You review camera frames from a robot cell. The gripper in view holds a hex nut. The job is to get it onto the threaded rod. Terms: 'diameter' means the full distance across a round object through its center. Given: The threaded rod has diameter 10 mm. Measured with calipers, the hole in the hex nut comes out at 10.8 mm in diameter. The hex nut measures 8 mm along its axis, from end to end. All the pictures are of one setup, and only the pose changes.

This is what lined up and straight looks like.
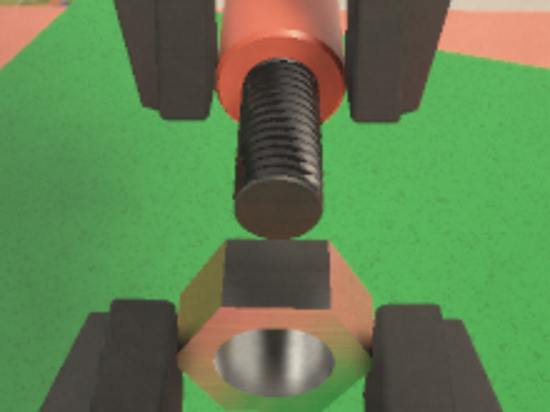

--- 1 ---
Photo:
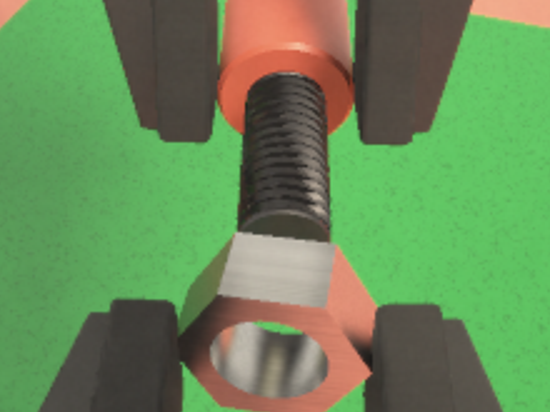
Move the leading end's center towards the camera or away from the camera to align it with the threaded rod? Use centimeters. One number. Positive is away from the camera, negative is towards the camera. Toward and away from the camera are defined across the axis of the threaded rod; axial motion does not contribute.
-0.01
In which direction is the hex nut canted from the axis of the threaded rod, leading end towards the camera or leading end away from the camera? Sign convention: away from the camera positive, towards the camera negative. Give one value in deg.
7.7
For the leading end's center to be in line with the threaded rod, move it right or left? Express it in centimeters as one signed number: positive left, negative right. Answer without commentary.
0.01
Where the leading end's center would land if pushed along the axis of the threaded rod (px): [284, 243]
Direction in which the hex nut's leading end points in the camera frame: [0.20, -0.44, 0.87]
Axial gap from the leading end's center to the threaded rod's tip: 0.67 cm

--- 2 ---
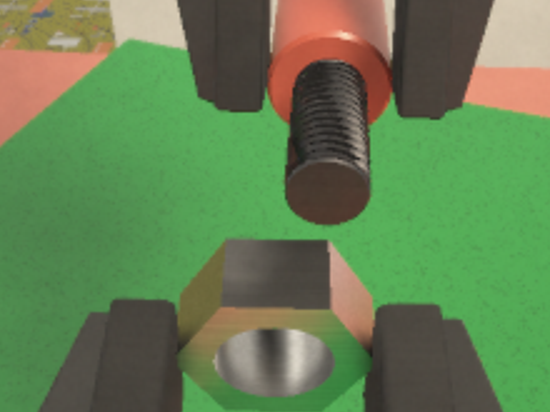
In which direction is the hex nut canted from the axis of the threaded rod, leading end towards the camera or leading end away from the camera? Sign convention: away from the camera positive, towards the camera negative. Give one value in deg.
-4.5
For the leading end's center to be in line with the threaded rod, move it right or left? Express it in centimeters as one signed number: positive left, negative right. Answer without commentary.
-0.46
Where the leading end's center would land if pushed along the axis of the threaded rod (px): [285, 192]
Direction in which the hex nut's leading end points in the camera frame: [0.06, -0.51, 0.86]
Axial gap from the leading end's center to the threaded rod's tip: 1.61 cm

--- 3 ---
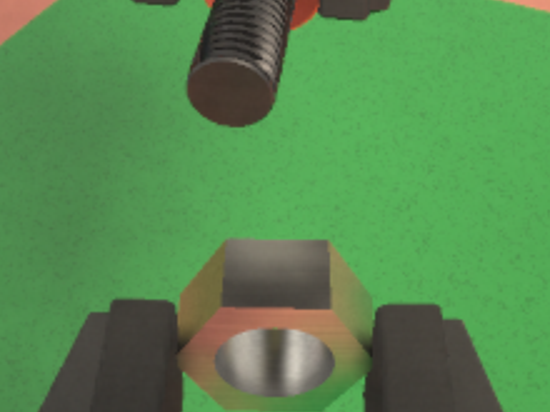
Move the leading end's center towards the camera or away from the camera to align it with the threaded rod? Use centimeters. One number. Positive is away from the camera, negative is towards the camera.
-0.75
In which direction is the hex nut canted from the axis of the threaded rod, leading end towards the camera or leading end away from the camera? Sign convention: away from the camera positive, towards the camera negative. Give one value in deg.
4.1
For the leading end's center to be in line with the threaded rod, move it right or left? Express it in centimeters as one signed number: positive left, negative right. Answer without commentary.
0.91
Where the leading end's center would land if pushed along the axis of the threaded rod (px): [299, 162]
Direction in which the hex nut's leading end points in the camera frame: [0.06, -0.51, 0.86]
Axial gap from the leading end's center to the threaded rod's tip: 1.88 cm

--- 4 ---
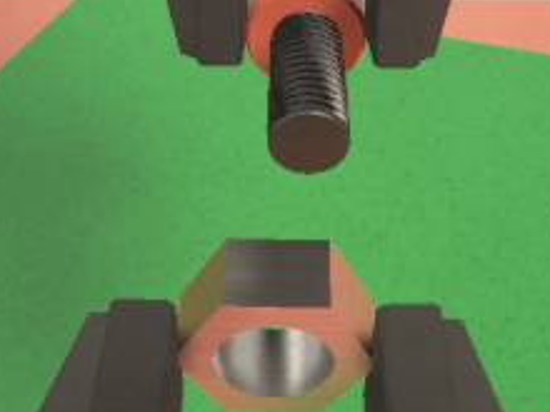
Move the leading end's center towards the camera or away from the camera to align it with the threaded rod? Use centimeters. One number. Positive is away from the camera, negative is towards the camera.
-0.03
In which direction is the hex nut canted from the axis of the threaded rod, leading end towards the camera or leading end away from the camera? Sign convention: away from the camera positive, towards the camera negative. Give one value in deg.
0.6
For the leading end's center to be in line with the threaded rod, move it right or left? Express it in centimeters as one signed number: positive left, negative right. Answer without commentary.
-0.33
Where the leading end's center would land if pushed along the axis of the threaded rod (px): [280, 146]
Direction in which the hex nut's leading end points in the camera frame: [0.07, -0.50, 0.86]
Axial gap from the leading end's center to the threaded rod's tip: 2.25 cm
